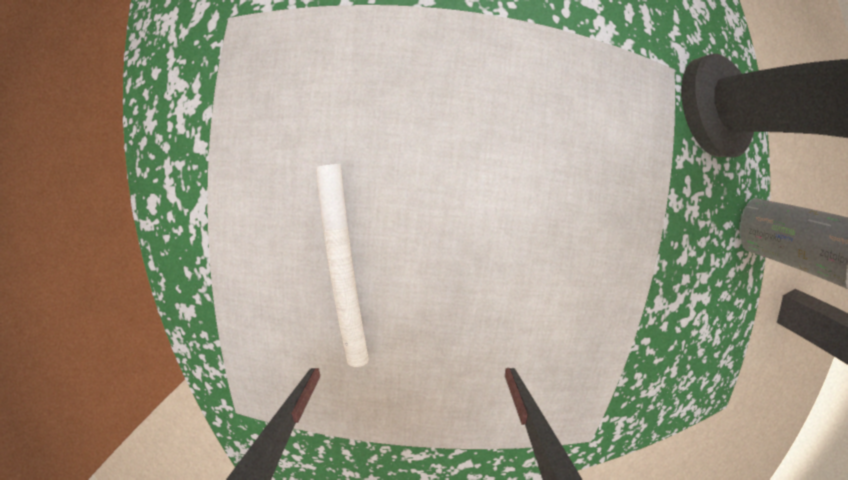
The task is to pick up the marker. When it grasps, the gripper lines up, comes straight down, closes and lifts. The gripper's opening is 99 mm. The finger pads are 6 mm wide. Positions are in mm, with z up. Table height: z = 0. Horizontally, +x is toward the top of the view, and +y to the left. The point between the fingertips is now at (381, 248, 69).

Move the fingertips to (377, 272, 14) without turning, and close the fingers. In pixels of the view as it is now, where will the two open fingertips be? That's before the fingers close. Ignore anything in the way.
(311, 330) and (452, 332)

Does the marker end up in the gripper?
No

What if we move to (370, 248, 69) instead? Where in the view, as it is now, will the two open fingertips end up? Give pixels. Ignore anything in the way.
(323, 388) and (502, 388)

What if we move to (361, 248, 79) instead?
(320, 411) and (504, 412)

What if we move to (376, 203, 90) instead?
(400, 410) and (594, 394)

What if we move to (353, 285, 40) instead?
(288, 376) and (434, 383)

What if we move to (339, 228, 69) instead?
(363, 429) and (528, 424)

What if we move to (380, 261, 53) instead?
(308, 357) and (477, 359)

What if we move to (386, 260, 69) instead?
(298, 363) and (483, 366)
